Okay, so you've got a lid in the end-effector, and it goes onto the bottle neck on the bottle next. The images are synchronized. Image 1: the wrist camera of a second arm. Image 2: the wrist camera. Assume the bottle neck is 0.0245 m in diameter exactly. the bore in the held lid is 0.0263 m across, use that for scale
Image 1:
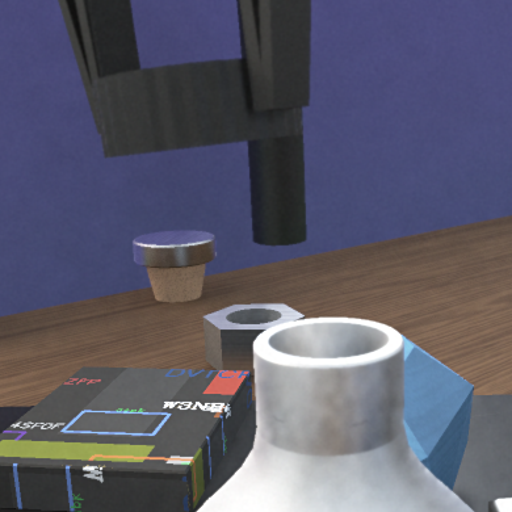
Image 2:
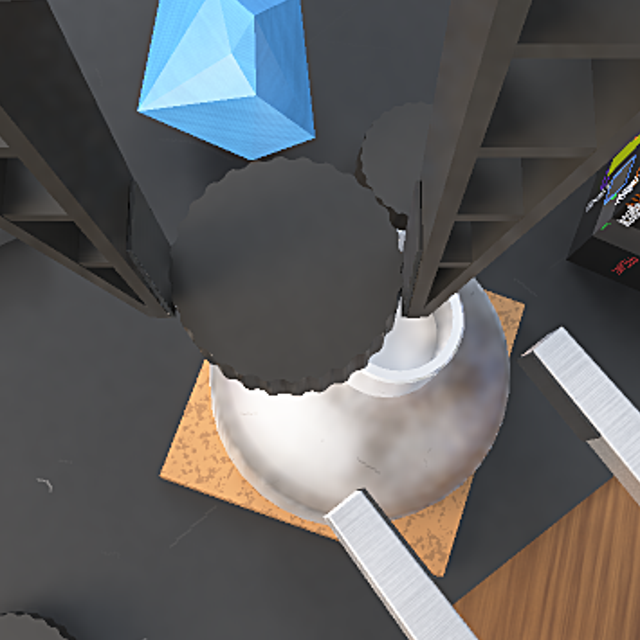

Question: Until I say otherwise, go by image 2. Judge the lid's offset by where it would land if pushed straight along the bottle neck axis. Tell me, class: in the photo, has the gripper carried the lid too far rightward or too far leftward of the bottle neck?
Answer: It has carried it too far leftward.

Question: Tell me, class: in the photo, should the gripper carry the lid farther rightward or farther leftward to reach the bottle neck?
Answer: It should carry it farther rightward.

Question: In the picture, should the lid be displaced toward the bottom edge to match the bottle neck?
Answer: No

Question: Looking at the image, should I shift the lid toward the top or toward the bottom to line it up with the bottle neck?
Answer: Shift it toward the top of the image.

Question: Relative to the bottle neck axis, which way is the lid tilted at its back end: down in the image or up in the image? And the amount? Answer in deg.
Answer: 0°

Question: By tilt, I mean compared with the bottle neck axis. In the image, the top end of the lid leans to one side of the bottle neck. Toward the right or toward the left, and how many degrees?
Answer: Toward the left, 7°

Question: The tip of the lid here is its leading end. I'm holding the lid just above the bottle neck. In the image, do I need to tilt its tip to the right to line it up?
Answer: No

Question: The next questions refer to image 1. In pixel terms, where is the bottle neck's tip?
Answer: (328, 339)

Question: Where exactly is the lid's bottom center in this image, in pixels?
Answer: (205, 145)

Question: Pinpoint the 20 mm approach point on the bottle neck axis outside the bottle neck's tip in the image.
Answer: (326, 217)

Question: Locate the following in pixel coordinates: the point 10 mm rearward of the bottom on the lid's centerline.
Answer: (196, 83)

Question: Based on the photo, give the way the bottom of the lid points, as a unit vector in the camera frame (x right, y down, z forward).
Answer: [0.12, 0.97, 0.19]

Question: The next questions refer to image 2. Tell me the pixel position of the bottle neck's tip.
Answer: (397, 315)

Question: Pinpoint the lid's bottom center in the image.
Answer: (290, 288)

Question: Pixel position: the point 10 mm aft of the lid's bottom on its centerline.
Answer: (286, 269)

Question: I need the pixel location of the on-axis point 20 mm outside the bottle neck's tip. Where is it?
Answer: (418, 285)

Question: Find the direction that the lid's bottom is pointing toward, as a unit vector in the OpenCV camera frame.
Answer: [0.00, 0.25, 0.97]

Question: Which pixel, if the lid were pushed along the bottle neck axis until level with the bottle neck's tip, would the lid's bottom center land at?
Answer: (278, 335)

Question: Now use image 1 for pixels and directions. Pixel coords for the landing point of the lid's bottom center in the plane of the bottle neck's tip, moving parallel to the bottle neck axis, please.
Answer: (215, 324)
